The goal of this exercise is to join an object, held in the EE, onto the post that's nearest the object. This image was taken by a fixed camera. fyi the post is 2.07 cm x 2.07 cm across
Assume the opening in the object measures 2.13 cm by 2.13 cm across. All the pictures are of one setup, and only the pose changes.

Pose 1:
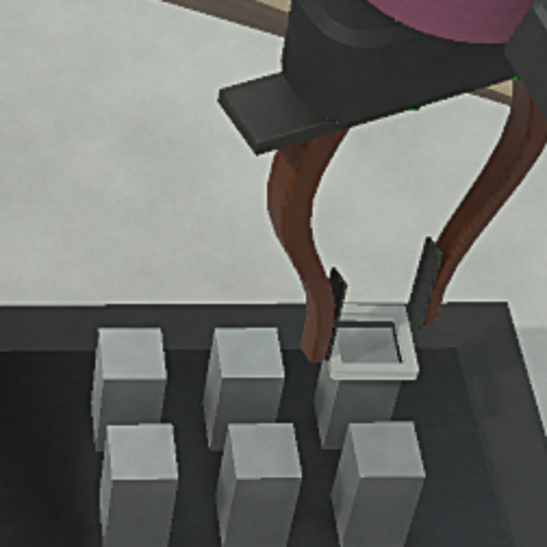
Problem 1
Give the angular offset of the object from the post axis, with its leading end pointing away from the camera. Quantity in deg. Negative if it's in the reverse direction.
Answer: 0

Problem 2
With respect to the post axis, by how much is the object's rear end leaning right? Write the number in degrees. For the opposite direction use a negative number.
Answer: 0

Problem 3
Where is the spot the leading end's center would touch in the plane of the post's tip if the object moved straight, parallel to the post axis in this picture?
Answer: [365, 351]

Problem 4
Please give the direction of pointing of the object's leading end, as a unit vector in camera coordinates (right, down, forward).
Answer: [-0.03, 0.73, 0.69]

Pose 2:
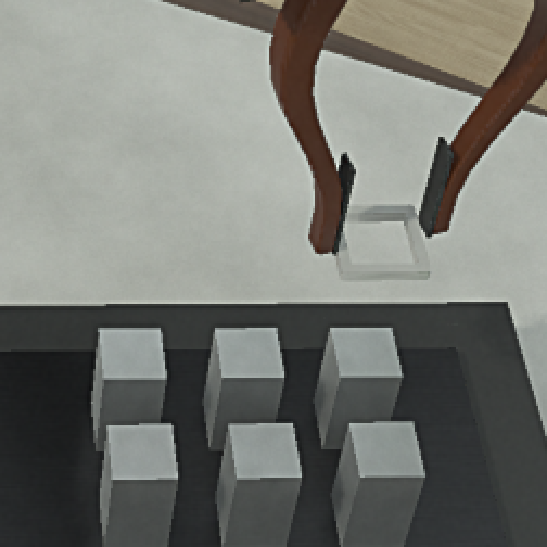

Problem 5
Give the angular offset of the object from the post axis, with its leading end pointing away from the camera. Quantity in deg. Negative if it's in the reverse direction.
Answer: 0

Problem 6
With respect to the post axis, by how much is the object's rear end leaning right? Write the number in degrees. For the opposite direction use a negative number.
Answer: 0

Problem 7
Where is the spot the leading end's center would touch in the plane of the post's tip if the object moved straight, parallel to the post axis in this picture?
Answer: [354, 338]

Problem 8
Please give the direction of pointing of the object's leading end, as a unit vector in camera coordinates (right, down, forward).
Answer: [-0.03, 0.73, 0.69]

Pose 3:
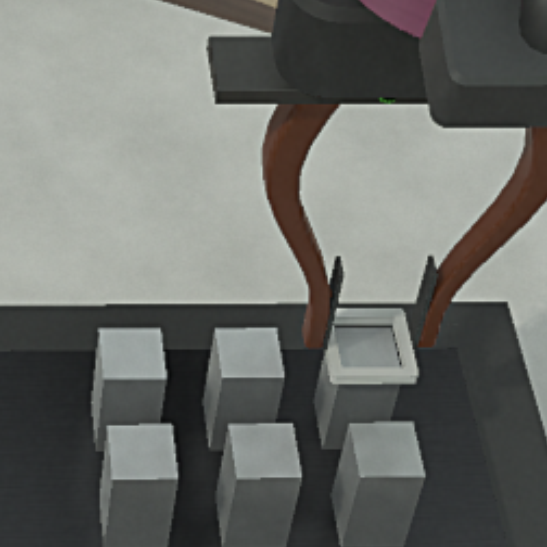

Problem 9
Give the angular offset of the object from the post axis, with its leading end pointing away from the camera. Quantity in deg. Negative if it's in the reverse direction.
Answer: 0

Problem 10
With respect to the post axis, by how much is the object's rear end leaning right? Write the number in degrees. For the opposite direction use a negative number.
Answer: 0

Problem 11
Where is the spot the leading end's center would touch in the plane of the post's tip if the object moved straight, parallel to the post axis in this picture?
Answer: [366, 351]

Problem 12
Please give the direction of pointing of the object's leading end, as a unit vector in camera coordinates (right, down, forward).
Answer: [-0.03, 0.73, 0.69]
